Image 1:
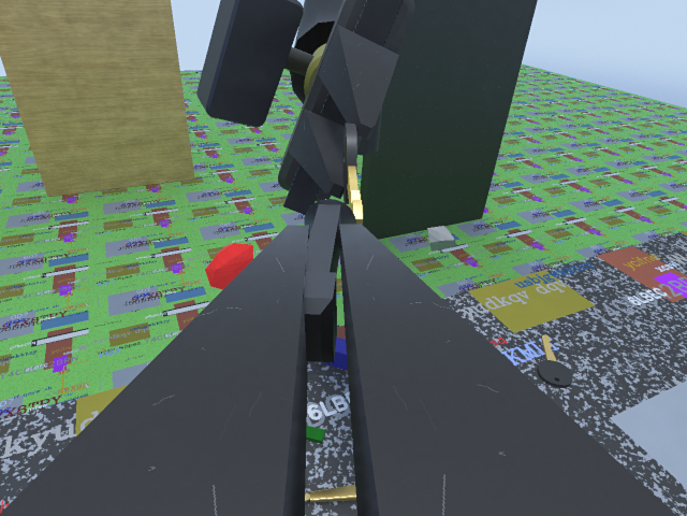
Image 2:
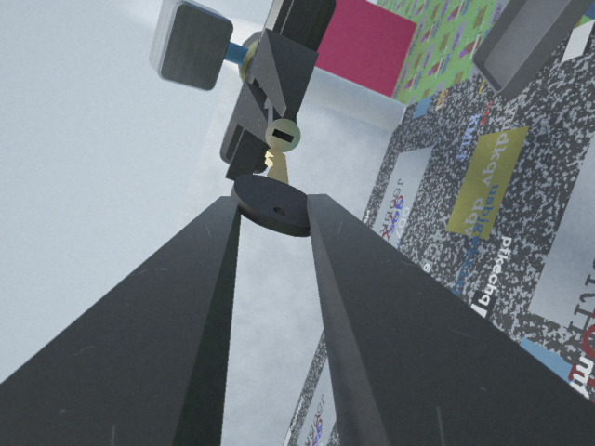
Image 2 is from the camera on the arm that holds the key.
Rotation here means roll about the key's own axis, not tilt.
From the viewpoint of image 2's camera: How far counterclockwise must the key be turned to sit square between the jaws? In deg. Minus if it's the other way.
+23
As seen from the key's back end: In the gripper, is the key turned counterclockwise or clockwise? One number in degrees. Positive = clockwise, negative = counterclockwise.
+23
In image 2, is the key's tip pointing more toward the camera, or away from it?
Away
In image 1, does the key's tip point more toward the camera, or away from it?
Toward
